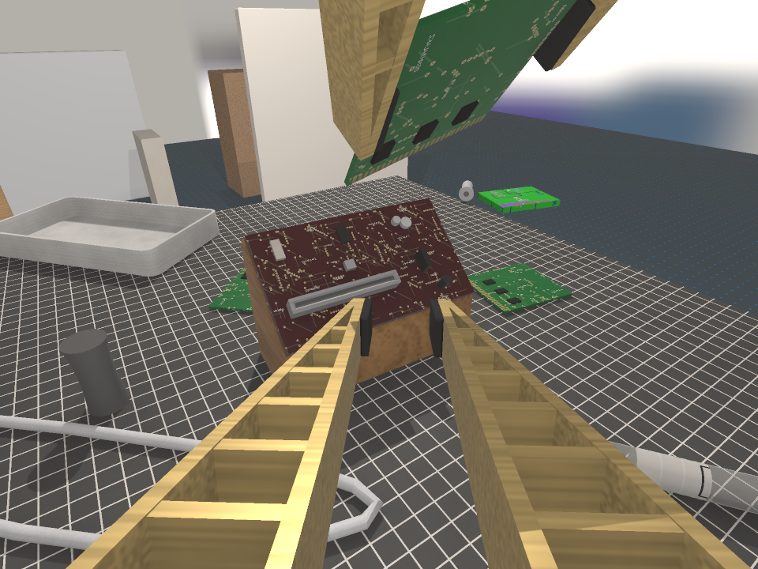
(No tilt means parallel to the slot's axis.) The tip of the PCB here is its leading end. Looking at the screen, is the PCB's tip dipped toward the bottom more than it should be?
No
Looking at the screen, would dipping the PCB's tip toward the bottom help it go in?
Yes
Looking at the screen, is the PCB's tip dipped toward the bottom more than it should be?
No
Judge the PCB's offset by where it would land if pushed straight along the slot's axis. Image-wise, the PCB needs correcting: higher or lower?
Lower
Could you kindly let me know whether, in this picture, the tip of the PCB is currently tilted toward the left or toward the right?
The tip is tilted toward the right.
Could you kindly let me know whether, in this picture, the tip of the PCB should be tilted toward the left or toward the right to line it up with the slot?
The tip should be tilted toward the left.
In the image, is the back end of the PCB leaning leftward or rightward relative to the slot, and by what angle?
Leftward, 5°
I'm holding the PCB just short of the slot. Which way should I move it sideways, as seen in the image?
Right.
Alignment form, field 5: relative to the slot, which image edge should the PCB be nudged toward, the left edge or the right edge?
Right edge
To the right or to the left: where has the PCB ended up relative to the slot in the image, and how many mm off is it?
To the left, 3 mm
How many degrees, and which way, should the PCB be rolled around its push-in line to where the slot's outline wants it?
12° clockwise.
